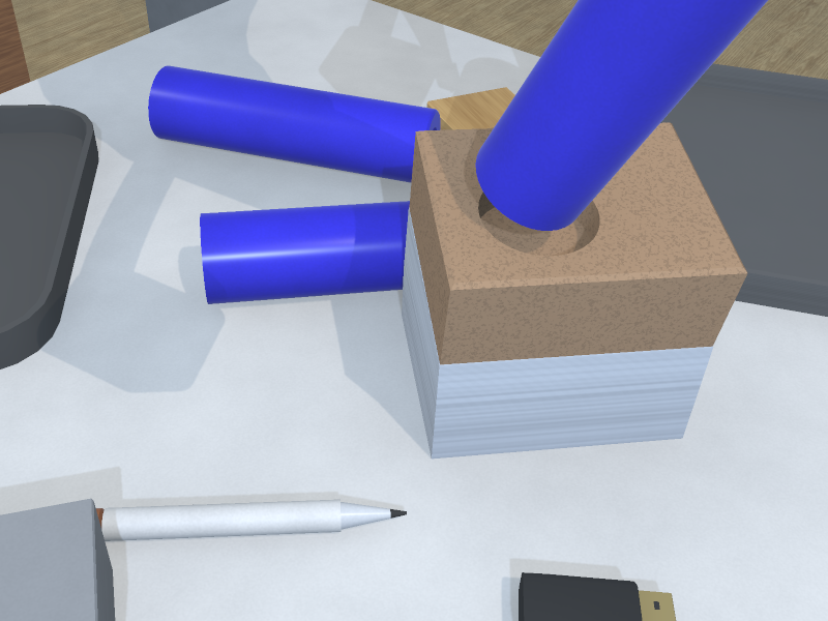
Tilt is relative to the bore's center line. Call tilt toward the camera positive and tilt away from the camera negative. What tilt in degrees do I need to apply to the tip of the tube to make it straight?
+6°
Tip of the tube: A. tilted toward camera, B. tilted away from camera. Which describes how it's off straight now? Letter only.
B
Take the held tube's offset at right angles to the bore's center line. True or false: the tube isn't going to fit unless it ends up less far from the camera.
True
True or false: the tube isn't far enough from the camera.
False
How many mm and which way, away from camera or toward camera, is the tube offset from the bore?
2 mm away from the camera.
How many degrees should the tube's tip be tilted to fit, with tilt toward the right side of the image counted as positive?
19°
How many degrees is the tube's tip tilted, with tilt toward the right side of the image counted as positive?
-19°
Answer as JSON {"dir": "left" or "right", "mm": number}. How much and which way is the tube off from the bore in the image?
{"dir": "left", "mm": 4}
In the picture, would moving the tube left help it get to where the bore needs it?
No
